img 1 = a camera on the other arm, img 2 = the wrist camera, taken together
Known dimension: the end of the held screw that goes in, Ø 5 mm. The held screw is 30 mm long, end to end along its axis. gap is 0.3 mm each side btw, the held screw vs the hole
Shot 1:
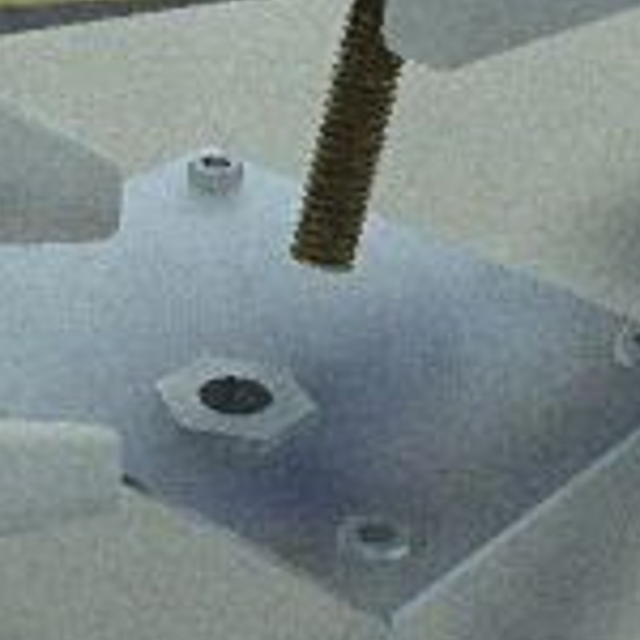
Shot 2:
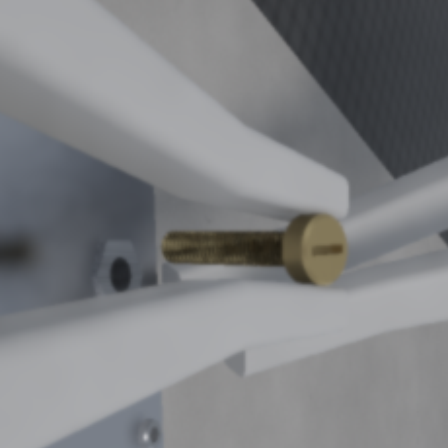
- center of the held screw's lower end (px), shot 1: (320, 262)
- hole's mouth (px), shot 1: (235, 395)
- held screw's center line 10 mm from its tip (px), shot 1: (353, 125)
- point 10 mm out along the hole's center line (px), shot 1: (246, 276)
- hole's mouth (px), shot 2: (120, 275)
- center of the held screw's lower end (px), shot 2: (172, 247)
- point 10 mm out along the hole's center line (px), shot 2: (175, 274)
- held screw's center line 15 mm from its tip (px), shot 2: (245, 248)
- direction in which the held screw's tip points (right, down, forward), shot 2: [-0.79, -0.06, 0.61]
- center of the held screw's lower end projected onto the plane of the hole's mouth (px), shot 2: (107, 249)
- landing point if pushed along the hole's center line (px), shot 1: (303, 400)
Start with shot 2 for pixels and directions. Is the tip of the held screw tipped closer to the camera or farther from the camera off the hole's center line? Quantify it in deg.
15.8 deg farther
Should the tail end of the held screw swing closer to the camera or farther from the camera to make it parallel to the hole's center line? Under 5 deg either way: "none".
farther
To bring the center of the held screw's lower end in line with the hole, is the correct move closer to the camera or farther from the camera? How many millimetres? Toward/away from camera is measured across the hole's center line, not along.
3.1 mm farther
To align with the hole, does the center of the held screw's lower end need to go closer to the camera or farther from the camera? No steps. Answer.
farther
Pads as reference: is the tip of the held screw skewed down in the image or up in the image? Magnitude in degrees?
3.2 deg up
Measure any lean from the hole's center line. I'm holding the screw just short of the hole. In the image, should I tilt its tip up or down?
Down
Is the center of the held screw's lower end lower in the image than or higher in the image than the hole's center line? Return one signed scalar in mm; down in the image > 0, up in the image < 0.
-4.0
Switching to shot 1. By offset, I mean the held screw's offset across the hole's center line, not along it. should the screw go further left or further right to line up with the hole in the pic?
further left
